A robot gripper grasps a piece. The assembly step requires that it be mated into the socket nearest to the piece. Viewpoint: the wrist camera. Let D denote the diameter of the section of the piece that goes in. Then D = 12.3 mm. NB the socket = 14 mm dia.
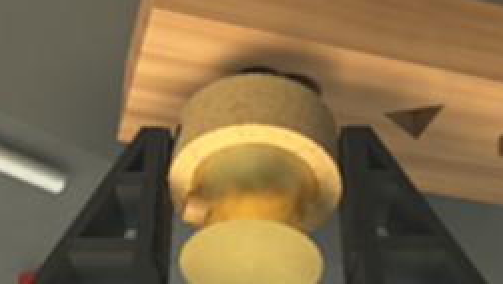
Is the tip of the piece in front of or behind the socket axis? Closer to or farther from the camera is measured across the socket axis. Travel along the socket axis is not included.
In front
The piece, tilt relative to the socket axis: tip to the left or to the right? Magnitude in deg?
2° right
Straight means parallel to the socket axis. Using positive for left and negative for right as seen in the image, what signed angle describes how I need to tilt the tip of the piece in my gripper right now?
2°
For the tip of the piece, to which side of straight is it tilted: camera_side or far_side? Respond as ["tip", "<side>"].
["tip", "far_side"]
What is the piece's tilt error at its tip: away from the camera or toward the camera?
The tip is off by 12° away from the camera.
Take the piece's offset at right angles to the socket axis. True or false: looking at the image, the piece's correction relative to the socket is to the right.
True
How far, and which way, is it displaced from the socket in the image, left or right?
6 mm left
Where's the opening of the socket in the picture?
(288, 95)
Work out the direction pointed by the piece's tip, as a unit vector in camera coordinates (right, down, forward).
[0.03, -0.71, 0.71]
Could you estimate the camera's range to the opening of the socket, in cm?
15.9 cm
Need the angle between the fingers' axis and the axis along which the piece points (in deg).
12
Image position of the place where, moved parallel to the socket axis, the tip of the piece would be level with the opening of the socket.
(259, 76)
